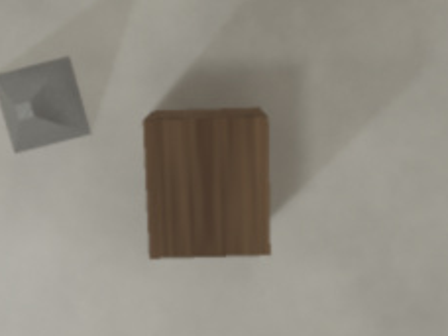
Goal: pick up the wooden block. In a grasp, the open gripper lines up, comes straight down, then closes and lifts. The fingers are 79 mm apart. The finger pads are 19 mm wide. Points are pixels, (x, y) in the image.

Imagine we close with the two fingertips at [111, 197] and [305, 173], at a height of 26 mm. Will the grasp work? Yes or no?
Yes
